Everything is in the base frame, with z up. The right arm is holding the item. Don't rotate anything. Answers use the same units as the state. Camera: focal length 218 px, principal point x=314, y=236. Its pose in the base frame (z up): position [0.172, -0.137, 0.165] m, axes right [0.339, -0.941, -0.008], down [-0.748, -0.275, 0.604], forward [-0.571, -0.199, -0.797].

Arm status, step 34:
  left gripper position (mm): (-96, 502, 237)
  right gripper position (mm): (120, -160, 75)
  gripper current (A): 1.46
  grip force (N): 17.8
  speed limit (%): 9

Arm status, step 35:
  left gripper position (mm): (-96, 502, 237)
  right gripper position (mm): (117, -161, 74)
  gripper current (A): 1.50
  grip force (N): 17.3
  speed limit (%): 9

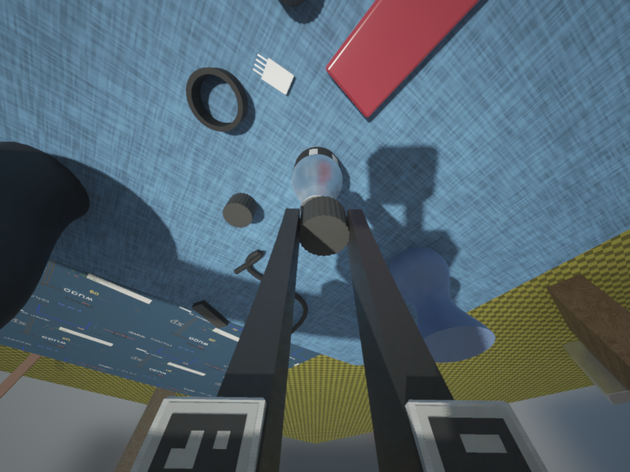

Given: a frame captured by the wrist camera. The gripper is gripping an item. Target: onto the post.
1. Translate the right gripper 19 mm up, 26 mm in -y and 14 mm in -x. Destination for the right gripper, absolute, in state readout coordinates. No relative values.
(103, -187, 93)
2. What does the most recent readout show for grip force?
17.3 N
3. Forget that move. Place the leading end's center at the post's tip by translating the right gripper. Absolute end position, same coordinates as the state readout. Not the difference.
(116, -158, 69)
